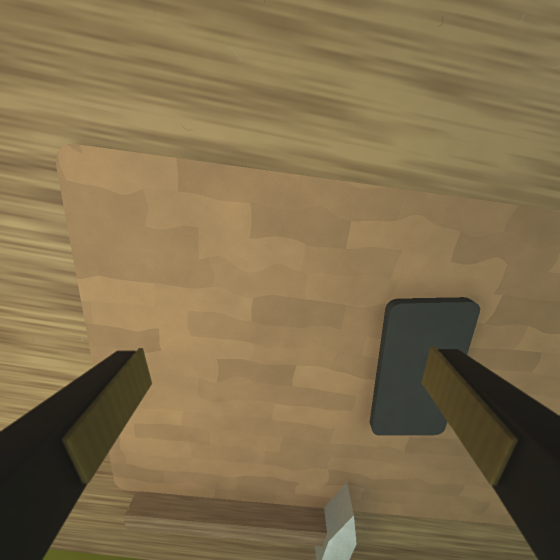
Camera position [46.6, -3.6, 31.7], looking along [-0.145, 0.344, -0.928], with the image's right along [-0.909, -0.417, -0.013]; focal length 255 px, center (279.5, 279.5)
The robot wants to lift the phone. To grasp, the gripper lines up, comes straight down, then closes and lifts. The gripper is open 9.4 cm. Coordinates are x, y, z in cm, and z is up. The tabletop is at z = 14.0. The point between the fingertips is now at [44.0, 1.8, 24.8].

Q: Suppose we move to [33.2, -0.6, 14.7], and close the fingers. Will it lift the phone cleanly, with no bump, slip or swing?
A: No
